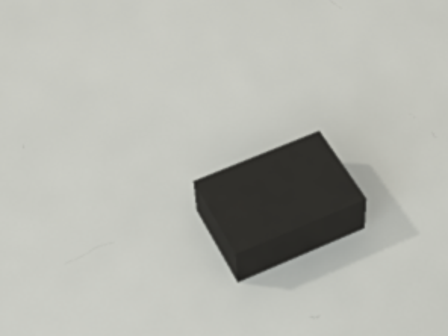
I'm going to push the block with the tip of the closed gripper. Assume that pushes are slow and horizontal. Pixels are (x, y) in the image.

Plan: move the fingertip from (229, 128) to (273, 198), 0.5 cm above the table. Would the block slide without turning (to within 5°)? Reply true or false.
true
